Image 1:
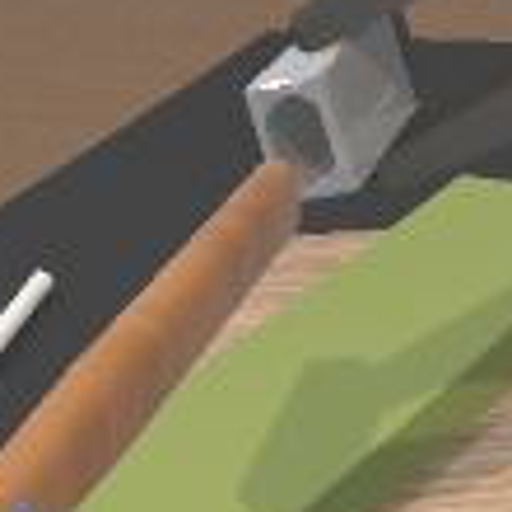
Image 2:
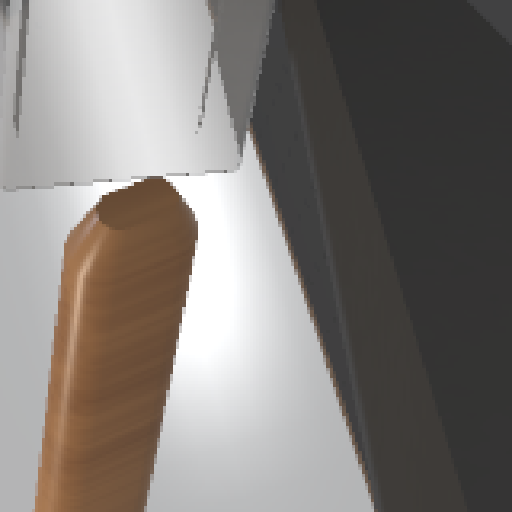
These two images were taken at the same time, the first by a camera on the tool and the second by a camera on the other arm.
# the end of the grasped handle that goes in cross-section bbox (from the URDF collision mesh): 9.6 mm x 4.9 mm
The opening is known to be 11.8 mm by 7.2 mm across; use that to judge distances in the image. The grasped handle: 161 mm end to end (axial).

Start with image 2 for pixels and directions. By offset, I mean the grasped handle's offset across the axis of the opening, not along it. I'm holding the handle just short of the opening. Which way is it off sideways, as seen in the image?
Right.
